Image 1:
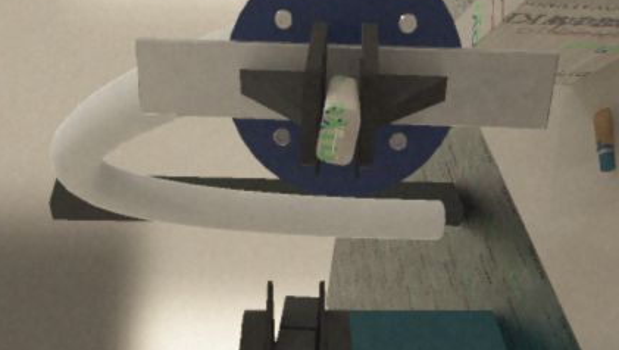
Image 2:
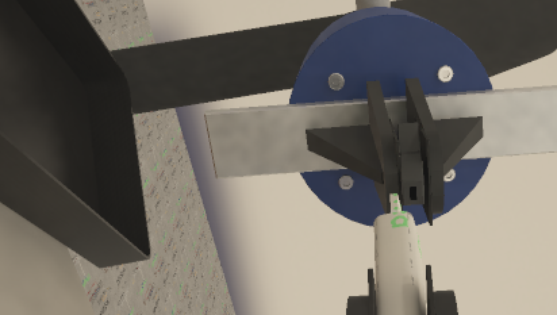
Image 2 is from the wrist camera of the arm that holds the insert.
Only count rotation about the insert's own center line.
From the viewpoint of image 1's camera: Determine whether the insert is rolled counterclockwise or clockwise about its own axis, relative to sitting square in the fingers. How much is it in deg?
9.4 degrees clockwise
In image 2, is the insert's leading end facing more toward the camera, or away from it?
away
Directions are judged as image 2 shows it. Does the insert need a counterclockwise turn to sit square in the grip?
no
